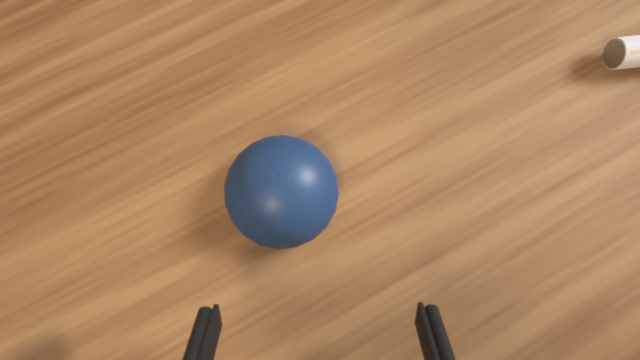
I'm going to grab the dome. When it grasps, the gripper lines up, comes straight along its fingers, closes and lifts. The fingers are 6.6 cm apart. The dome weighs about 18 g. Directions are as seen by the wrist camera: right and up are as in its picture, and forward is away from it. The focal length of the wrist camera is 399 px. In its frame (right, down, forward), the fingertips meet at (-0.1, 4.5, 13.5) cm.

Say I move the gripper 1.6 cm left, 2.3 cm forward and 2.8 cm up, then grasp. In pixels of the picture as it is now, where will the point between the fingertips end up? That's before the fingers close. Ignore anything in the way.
(277, 223)

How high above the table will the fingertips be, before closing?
1.1 cm

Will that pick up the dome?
No
